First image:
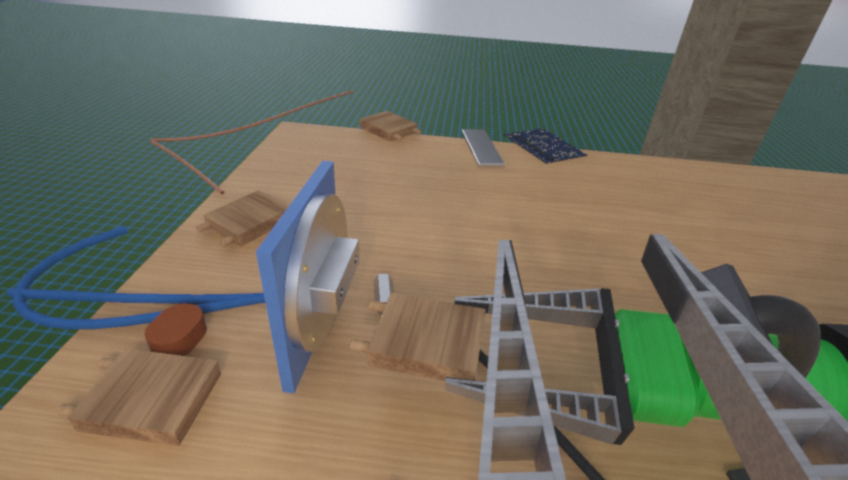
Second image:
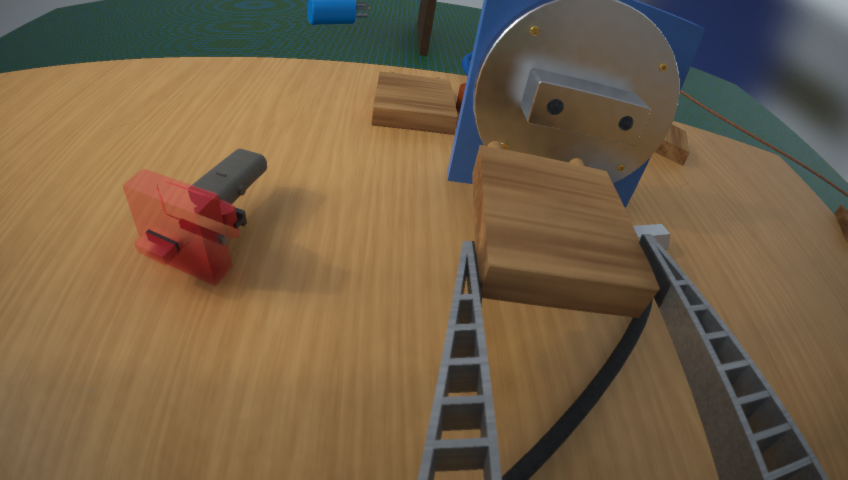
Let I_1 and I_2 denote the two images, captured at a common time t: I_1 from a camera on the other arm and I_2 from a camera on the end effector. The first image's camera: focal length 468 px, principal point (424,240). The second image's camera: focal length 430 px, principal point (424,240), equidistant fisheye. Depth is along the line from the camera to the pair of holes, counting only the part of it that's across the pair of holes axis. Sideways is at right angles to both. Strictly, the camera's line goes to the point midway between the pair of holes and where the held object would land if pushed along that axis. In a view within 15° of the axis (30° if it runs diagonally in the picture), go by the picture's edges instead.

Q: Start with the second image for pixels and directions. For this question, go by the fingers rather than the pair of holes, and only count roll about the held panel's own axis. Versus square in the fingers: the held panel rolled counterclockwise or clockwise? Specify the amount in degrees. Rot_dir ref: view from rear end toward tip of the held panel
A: 11 degrees clockwise

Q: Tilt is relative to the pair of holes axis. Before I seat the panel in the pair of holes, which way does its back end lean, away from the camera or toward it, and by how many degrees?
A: Toward the camera, by 3 degrees.

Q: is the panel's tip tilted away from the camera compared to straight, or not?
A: yes

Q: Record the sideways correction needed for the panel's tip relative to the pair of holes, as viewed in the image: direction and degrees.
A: Left, 2°

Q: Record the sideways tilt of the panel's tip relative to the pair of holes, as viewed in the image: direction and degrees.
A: Right, 2°
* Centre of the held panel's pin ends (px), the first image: (360,323)
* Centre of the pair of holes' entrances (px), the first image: (349,275)
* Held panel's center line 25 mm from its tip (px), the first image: (401,331)
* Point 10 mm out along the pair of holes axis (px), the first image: (364,277)
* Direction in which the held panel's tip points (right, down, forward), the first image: [-0.98, -0.15, 0.15]
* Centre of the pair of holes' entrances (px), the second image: (592,115)
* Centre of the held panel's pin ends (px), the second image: (536,155)
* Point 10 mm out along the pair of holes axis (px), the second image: (600,126)
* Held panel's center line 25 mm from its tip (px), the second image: (546,192)
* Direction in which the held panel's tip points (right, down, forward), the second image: [0.07, -0.65, 0.75]
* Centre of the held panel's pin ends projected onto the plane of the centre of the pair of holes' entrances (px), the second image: (529,139)
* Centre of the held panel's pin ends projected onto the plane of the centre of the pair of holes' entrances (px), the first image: (339,320)
